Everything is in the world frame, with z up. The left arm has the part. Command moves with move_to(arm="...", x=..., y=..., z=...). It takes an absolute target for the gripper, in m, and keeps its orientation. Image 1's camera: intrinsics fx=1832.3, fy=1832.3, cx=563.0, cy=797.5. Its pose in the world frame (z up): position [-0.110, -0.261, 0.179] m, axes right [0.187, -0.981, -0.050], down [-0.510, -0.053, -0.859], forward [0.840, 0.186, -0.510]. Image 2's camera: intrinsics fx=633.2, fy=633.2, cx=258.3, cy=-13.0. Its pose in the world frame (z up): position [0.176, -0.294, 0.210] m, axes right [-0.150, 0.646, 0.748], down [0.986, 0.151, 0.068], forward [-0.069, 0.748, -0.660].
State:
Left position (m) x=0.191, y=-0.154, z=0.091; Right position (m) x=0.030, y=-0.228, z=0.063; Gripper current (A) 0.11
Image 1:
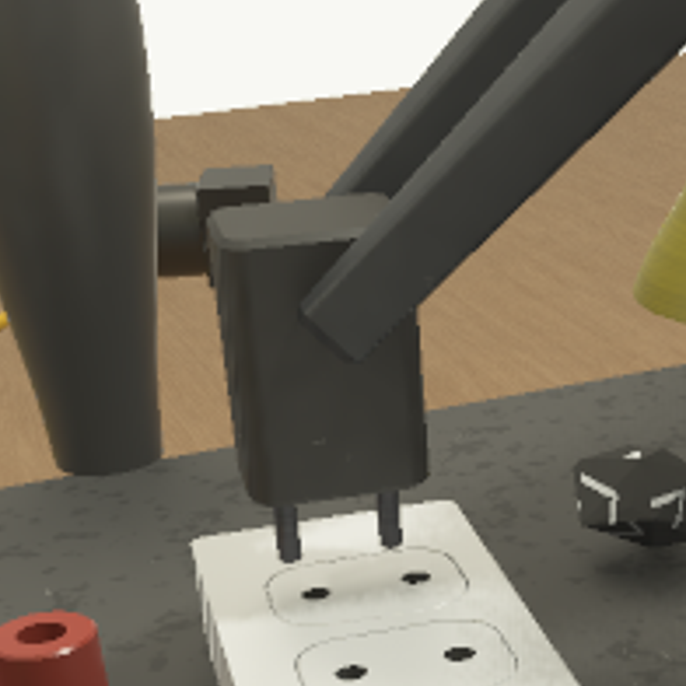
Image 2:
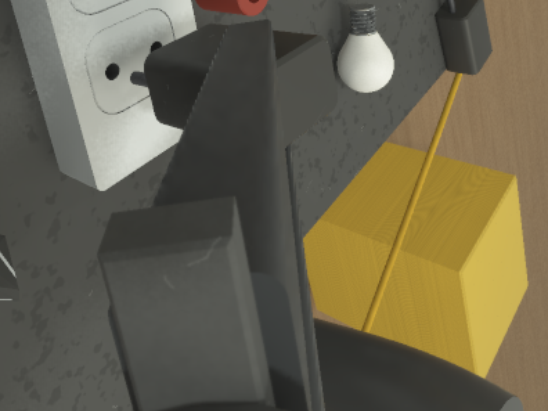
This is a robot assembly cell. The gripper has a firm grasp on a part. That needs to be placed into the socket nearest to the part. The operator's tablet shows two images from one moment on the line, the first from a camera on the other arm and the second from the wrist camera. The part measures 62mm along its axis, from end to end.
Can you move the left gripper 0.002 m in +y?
move_to(arm="left", x=0.191, y=-0.152, z=0.091)
